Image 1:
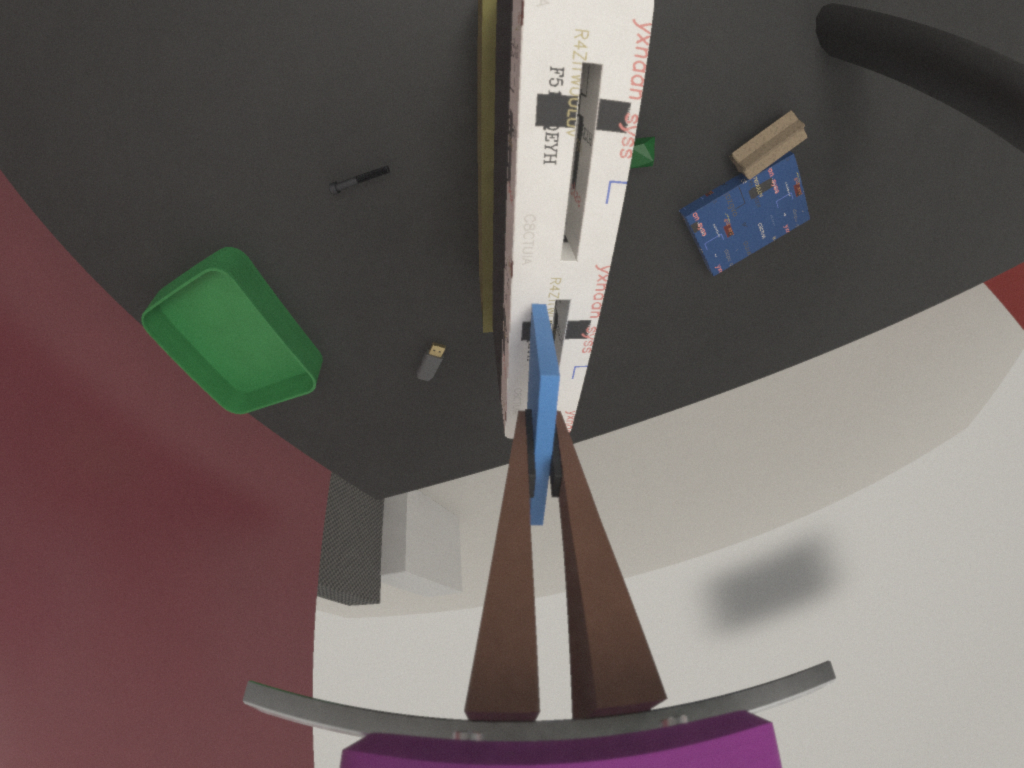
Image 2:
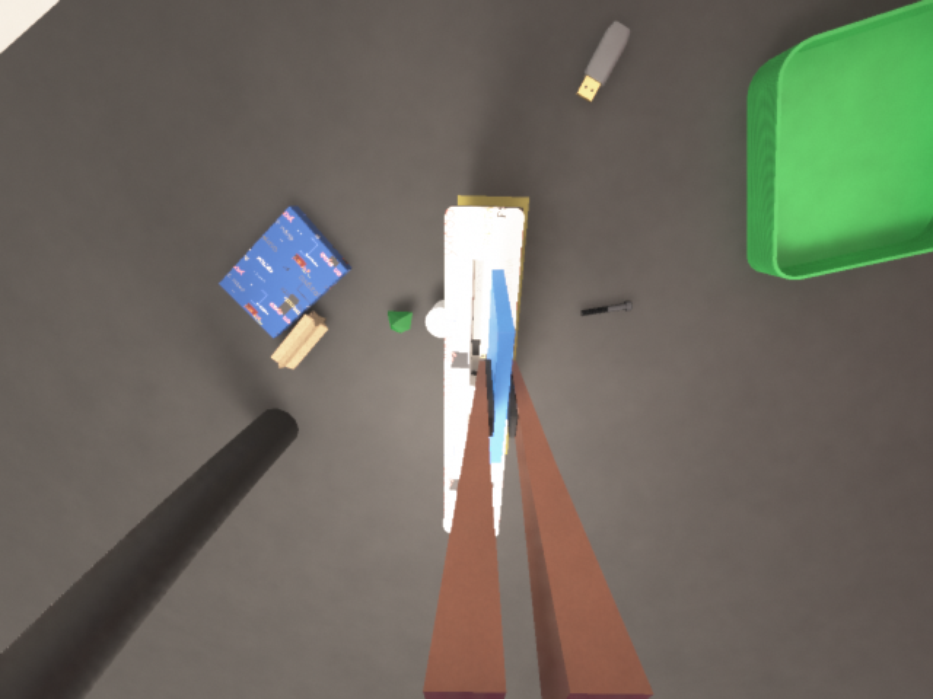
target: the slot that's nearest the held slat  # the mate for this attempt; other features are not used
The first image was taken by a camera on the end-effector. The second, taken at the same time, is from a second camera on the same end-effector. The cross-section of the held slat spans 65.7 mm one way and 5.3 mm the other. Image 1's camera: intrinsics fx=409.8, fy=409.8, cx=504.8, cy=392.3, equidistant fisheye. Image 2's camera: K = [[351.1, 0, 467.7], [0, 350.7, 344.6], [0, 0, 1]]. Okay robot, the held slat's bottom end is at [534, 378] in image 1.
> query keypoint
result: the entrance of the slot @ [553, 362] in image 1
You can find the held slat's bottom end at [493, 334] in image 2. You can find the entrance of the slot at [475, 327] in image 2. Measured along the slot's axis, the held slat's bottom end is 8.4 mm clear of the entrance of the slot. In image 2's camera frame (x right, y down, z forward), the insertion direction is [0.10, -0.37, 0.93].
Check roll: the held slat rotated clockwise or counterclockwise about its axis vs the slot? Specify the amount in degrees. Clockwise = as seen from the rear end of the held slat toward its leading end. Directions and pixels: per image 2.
0°
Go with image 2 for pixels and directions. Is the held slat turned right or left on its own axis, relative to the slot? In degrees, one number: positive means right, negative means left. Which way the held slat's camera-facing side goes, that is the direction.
0
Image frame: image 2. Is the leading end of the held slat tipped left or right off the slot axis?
left
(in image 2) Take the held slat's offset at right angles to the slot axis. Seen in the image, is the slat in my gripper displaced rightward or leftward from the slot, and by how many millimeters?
Rightward, 9.0 mm
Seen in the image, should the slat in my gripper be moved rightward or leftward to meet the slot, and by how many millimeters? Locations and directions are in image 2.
Leftward, 9.0 mm
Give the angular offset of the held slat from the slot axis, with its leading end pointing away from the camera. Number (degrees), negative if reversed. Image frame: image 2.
-13
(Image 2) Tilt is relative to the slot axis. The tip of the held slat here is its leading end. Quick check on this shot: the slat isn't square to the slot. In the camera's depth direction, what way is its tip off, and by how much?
Toward the camera, 13°
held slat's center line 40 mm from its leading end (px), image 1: [540, 447]
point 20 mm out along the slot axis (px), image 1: [561, 399]
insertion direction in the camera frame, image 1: [-0.09, -0.76, 0.64]
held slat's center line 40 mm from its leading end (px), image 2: [498, 393]
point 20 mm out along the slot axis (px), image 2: [472, 342]
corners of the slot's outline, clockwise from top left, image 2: [472, 259], [484, 259], [478, 387], [468, 386]
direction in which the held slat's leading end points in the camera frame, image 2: [0.01, -0.59, 0.81]
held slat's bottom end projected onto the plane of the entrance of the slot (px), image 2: [494, 328]
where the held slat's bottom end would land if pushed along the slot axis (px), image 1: [532, 363]
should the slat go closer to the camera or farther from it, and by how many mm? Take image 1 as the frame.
farther from the camera, 2.0 mm
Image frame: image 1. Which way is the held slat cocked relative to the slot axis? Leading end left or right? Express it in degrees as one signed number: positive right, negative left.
2
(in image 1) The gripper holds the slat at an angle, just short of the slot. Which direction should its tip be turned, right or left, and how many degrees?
Left, 2 degrees
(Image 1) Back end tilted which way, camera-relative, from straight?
Toward the camera.
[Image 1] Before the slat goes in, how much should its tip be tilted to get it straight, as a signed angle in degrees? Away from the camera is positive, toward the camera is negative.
-15°
